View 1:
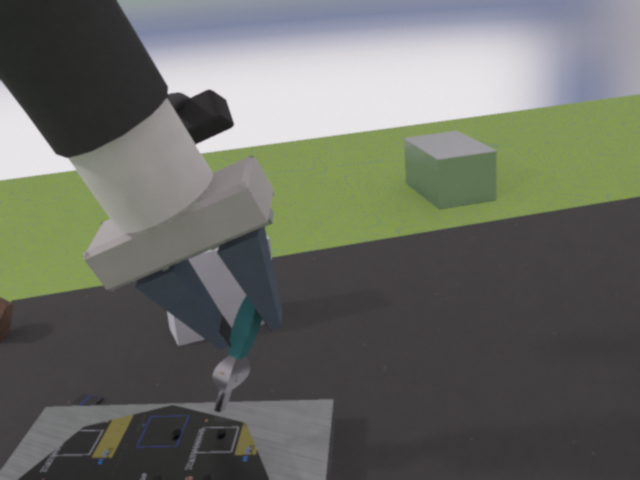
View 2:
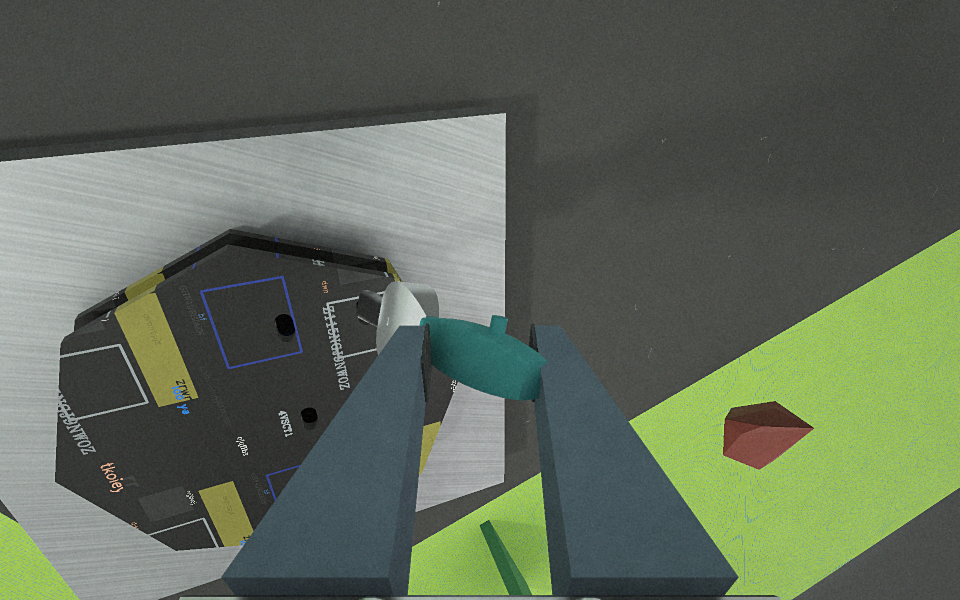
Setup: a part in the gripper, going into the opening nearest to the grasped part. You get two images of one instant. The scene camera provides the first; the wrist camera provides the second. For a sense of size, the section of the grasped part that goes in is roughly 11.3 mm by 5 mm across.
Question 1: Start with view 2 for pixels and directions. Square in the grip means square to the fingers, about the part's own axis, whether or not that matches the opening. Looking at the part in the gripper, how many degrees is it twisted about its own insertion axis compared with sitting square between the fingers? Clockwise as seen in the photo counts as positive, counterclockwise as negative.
15°
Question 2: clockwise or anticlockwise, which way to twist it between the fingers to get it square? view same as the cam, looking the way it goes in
anticlockwise
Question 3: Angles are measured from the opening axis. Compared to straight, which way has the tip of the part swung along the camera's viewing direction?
Away from the camera
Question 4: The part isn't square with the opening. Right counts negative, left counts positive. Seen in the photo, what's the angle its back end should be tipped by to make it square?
23°
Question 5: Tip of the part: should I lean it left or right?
Right.
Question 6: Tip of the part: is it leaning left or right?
Left.
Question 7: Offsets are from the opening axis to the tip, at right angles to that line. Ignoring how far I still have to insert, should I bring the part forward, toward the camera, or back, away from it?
I should bring it back.
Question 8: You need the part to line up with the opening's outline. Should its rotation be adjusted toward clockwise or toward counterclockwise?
It should be adjusted toward counterclockwise.
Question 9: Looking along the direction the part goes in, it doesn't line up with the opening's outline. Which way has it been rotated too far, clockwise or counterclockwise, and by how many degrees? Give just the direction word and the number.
clockwise 24
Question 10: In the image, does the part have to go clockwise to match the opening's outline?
No.
